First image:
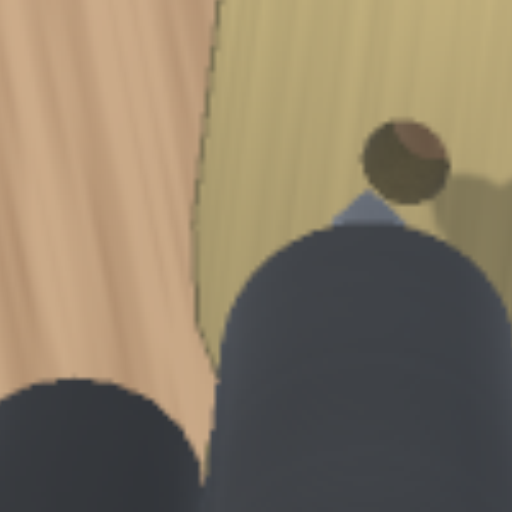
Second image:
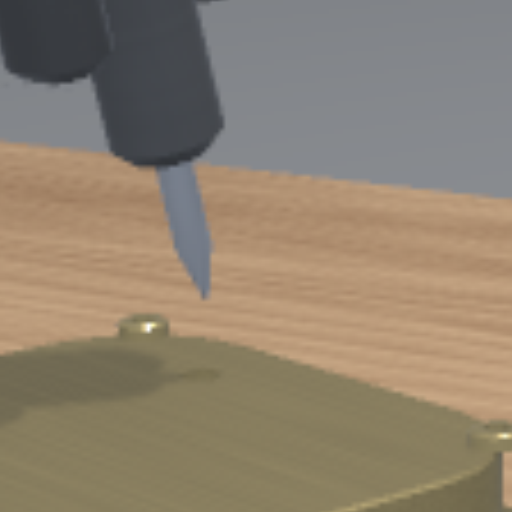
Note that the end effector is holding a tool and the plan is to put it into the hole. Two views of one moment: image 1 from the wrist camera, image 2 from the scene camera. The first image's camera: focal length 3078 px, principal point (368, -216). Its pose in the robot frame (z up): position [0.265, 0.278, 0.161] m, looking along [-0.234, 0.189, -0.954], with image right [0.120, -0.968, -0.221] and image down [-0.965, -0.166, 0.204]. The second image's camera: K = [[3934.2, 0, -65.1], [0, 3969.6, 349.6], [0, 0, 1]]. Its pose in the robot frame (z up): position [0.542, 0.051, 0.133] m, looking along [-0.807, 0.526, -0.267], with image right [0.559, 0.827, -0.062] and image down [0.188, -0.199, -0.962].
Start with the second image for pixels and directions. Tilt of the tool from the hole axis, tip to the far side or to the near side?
far side
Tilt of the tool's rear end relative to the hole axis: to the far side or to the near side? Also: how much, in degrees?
8° to the near side
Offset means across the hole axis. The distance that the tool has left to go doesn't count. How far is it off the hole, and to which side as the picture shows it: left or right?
0.9 mm to the right
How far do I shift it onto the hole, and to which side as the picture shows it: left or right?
0.9 mm to the left
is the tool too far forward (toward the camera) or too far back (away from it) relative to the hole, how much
too far forward, 1.0 mm
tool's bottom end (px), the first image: (368, 196)
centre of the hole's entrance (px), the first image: (405, 162)
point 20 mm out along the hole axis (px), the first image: (314, 302)
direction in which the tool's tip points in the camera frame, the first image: [0.00, -0.24, 0.97]
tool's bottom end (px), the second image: (206, 298)
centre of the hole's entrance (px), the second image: (201, 375)
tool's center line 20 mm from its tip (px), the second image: (165, 129)
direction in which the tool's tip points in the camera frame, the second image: [0.24, 0.89, 0.38]
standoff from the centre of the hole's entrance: 8.9 mm
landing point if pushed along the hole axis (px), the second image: (209, 377)
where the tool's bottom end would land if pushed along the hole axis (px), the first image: (406, 139)
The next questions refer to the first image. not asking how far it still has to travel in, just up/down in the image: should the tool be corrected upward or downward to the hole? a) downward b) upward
a
